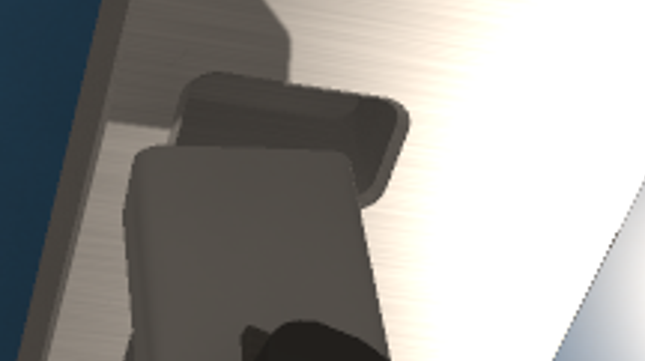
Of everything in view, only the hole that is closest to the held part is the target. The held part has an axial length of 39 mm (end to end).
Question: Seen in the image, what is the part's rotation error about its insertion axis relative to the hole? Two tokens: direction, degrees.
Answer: anticlockwise 5
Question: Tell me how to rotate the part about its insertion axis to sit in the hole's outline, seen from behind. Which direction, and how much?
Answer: Clockwise, 5 degrees
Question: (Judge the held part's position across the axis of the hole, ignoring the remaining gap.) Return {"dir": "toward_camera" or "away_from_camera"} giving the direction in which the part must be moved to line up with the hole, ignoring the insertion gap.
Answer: {"dir": "away_from_camera"}
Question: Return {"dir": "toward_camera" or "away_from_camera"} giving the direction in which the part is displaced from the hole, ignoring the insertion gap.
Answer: {"dir": "toward_camera"}
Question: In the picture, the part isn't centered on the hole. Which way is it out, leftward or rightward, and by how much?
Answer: Leftward, 5.1 mm
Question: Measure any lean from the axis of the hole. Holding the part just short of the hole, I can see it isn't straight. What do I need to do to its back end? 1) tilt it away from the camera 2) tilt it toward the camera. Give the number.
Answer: 2
